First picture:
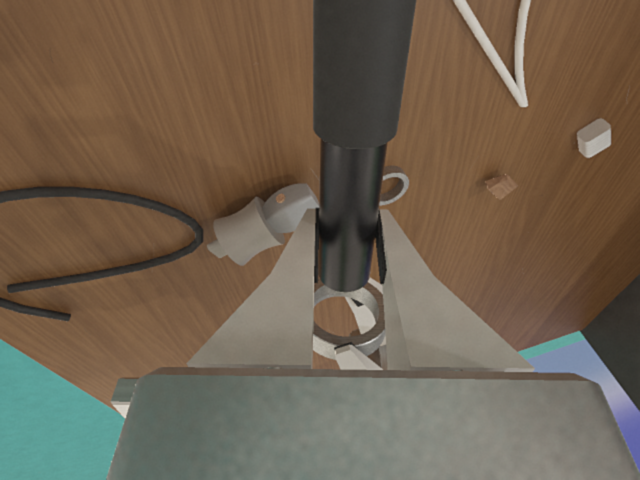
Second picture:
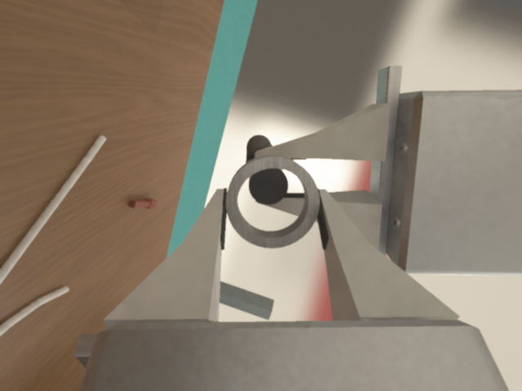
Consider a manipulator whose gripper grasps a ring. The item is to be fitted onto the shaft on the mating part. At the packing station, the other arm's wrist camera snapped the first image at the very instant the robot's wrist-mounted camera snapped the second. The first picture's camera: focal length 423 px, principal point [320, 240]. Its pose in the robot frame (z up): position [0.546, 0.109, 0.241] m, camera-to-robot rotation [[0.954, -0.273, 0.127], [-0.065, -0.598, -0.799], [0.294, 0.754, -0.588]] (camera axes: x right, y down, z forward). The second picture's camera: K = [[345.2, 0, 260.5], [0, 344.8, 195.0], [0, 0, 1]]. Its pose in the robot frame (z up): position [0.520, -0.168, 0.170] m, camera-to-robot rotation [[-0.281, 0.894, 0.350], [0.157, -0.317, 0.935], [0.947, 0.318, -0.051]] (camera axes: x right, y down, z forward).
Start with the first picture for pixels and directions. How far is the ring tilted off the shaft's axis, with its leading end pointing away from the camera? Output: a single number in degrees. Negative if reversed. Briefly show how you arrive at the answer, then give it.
Leading end at [344, 307]
10 mm back along its center line: [341, 323]
If it were straight, that would be at [342, 323]
The difference has a component of 0.4 px toward the camera
At about 2.03 px/mm, that's 0.4 / 2.03 = 0.2 mm
Its back end leans asin(0.2 / 10) = 1° that way, so its leading end points away from the camera
Answer: 1
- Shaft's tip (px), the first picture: [344, 272]
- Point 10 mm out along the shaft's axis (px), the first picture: [342, 291]
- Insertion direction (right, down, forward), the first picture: [0.01, -0.74, -0.67]
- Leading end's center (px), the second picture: [271, 198]
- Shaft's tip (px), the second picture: [268, 185]
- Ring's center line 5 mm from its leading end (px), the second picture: [272, 201]
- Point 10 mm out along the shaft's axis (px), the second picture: [269, 190]
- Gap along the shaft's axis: 19.5 mm
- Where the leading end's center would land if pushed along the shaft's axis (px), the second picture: [268, 187]
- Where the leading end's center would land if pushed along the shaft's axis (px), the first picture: [347, 272]
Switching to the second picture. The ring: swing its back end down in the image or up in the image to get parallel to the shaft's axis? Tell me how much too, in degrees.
Down, 3°
